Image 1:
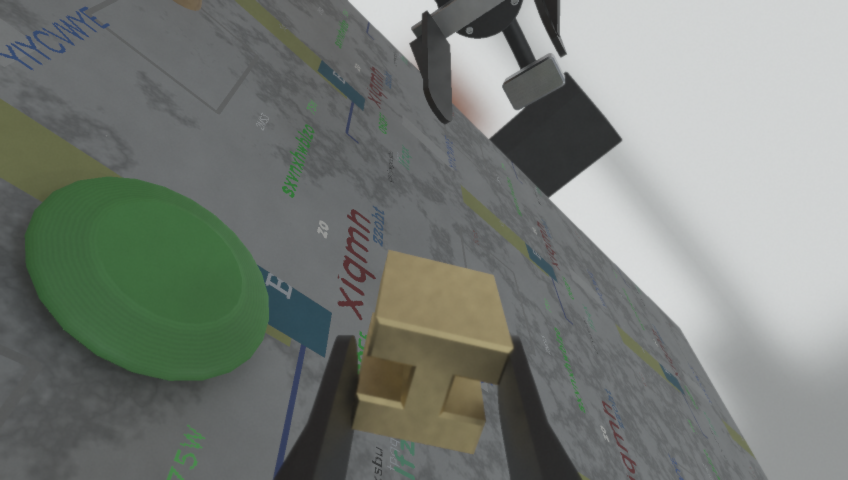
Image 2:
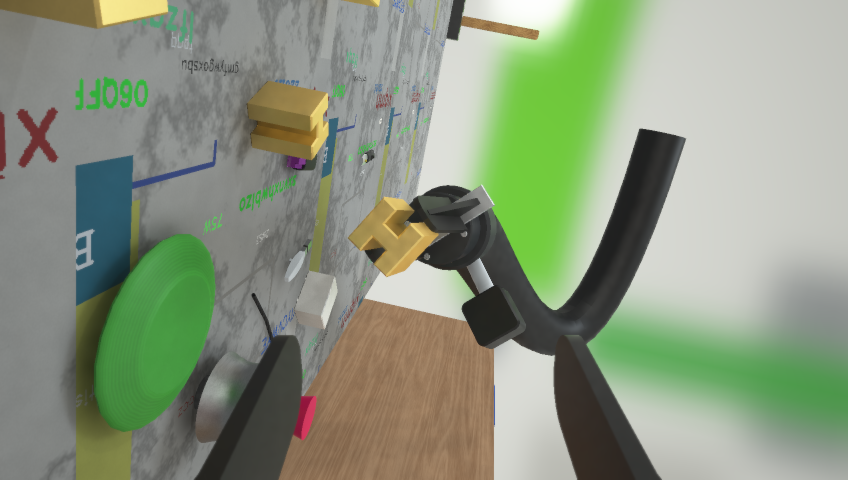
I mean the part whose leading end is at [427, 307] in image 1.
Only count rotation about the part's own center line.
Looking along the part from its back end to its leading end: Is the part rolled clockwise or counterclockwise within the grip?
clockwise
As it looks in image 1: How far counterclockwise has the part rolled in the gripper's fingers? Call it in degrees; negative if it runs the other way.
-15
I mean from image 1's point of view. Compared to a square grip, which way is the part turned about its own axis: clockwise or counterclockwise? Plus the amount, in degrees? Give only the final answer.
15° clockwise
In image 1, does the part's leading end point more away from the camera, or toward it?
away
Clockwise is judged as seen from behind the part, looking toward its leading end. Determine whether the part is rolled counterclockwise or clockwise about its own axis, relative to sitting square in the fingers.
clockwise
